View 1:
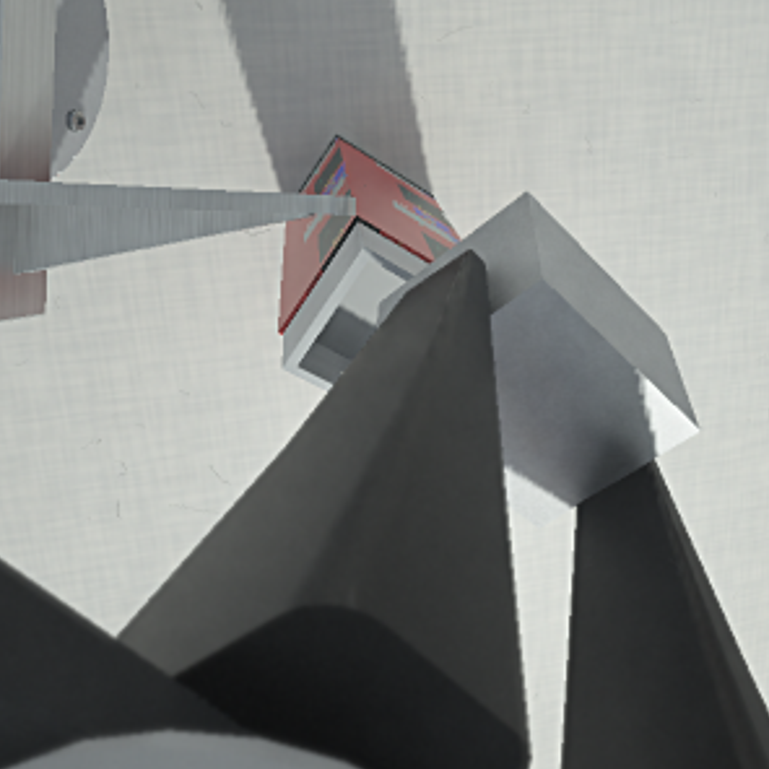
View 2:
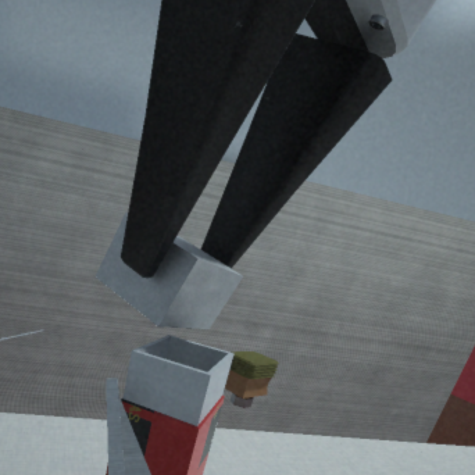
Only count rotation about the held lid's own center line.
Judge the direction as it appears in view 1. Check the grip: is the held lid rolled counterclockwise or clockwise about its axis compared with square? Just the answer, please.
counterclockwise
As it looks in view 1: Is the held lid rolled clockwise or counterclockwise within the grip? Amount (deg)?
counterclockwise, 2.4°
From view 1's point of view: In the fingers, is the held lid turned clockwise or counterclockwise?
counterclockwise
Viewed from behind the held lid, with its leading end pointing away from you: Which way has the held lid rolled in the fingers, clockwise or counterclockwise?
counterclockwise
